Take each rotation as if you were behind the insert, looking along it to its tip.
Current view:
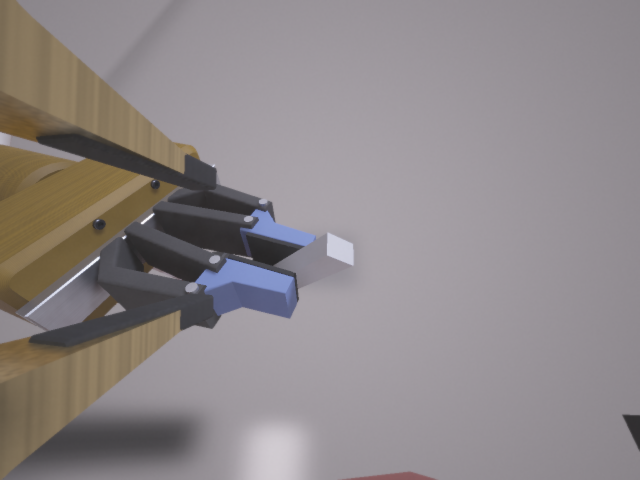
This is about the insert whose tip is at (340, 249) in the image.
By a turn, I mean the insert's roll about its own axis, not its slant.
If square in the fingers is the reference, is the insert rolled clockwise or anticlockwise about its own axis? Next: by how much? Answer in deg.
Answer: Clockwise, 22°
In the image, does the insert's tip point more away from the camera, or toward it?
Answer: Toward
